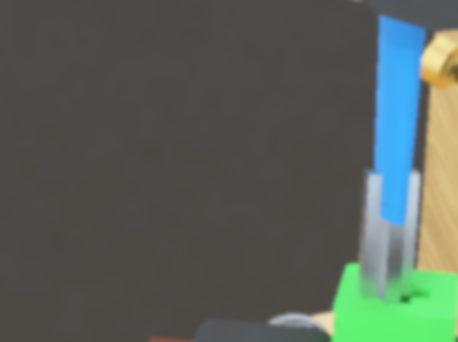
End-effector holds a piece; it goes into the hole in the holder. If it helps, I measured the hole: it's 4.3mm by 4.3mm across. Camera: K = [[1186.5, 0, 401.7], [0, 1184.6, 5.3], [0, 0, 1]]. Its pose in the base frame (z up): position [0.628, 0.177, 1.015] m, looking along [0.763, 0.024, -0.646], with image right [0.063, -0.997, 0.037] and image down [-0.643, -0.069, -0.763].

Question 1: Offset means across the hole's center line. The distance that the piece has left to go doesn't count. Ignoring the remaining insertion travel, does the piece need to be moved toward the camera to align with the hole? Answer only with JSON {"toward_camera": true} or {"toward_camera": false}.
{"toward_camera": false}
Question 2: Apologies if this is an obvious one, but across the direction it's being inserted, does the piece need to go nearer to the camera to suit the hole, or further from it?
further
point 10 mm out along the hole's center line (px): (408, 157)
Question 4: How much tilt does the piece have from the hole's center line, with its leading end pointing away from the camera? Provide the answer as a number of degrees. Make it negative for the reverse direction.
0
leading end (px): (384, 293)
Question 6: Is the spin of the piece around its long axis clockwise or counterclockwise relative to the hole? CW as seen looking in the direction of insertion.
counterclockwise
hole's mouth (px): (399, 290)
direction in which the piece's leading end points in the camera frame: [-0.06, 0.99, 0.15]
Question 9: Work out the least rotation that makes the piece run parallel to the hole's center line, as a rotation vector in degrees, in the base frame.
[0, 0, 0]
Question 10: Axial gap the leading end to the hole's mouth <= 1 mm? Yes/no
yes
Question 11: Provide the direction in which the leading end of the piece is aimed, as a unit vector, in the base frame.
[-0.52, 0.00, -0.85]
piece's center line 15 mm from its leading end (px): (397, 90)
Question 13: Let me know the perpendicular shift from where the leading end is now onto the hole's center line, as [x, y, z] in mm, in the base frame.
[1.1, -1.0, -0.6]
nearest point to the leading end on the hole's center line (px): (399, 288)
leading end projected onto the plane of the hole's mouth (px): (384, 295)
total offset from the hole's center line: 1.6 mm
